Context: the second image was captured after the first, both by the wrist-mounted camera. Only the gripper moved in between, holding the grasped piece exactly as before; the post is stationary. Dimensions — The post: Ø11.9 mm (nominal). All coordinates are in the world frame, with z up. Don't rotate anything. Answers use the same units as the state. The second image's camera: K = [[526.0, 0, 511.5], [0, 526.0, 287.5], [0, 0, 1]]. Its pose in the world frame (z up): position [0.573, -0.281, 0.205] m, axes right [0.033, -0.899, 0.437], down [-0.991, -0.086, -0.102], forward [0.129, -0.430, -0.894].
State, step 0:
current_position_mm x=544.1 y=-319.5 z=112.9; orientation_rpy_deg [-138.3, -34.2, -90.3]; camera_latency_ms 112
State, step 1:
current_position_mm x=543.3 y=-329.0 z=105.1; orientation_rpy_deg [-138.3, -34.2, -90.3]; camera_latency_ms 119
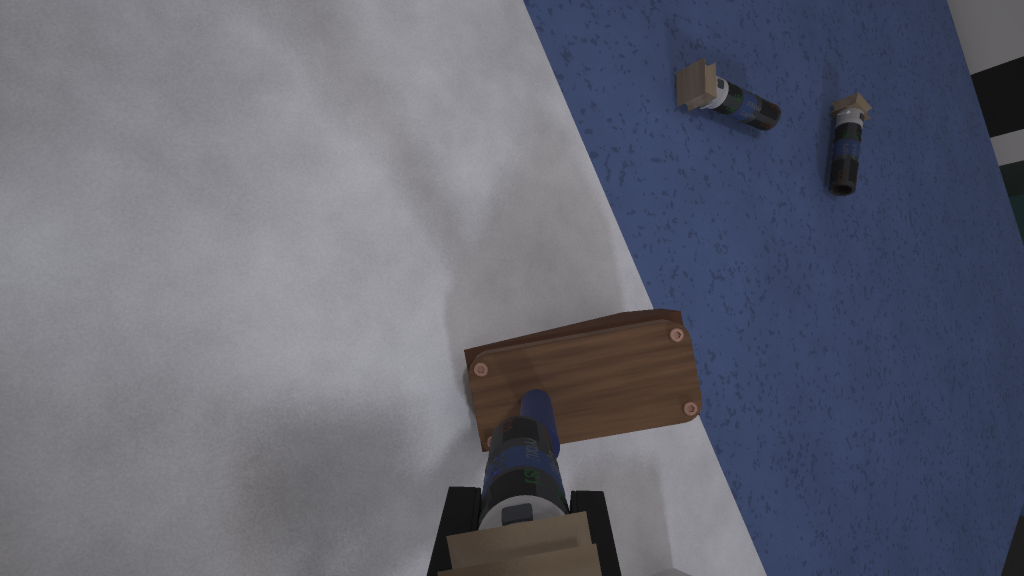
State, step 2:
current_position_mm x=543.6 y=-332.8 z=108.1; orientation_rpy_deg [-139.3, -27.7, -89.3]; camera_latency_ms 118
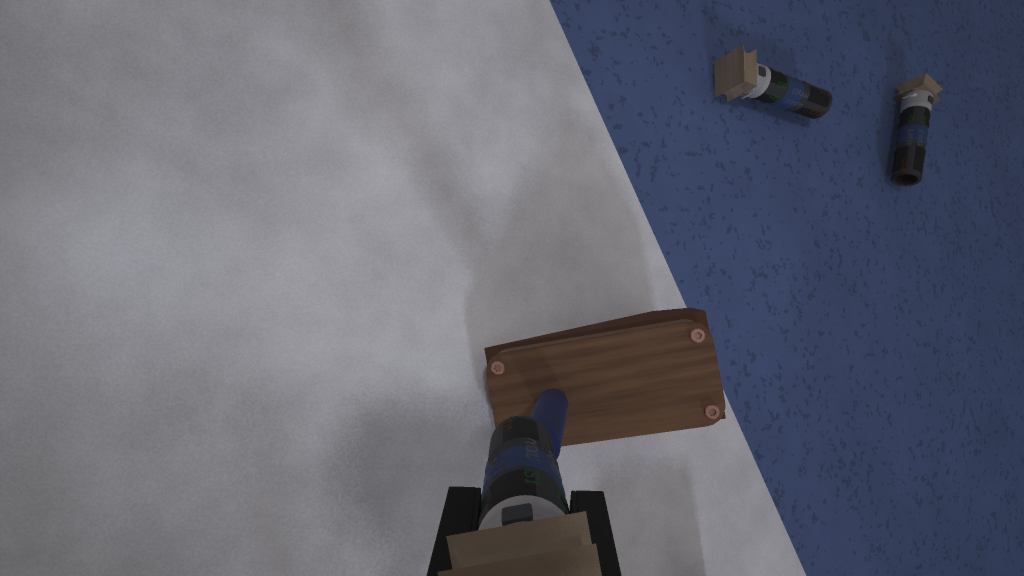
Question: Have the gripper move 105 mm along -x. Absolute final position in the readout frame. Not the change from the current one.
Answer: x=438.6 y=-332.8 z=108.1
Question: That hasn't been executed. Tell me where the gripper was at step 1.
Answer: x=543.3 y=-329.0 z=105.1
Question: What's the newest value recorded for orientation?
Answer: [-139.3, -27.7, -89.3]
